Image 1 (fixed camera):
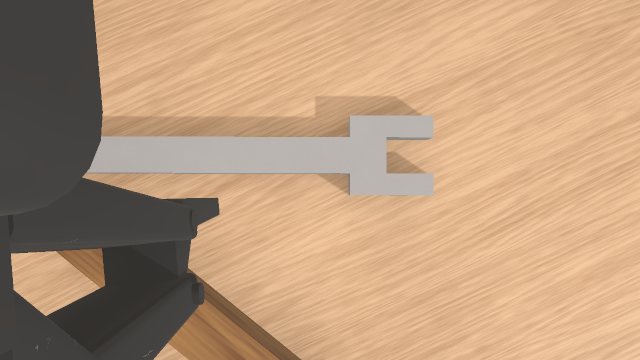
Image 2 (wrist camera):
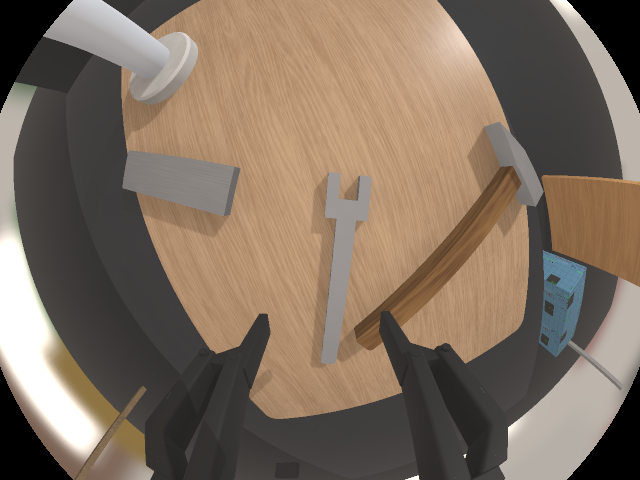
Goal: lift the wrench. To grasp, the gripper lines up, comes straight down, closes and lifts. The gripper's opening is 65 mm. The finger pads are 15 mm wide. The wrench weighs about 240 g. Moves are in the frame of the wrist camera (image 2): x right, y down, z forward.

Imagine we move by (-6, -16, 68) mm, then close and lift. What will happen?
It's held firmly, and lifts cleanly.

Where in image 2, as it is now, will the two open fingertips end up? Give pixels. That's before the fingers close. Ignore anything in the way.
(278, 277) and (352, 276)

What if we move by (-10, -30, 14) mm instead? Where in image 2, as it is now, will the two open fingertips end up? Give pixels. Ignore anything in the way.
(257, 270) and (360, 269)

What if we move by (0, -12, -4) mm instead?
(266, 306) and (383, 304)

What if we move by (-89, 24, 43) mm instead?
(189, 320) and (254, 328)

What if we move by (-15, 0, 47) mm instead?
(264, 301) and (346, 301)

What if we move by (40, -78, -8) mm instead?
(338, 185) and (447, 189)

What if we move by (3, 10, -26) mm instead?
(264, 361) and (396, 358)

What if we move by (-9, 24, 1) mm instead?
(258, 356) and (363, 356)
